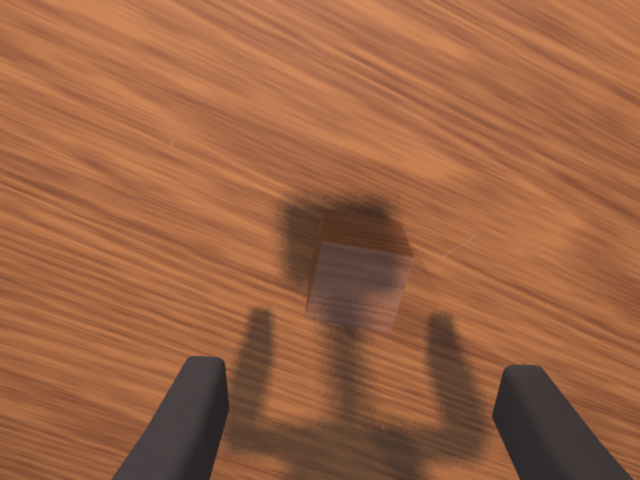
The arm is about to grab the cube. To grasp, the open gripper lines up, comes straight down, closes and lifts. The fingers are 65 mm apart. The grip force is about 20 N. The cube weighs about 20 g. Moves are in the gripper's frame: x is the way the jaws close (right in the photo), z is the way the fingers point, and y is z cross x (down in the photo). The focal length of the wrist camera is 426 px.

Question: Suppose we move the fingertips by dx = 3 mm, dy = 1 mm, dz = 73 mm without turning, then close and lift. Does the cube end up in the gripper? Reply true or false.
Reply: true

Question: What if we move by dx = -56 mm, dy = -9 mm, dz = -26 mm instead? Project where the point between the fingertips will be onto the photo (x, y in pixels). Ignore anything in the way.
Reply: (58, 450)

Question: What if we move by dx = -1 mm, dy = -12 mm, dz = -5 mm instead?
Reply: (363, 365)
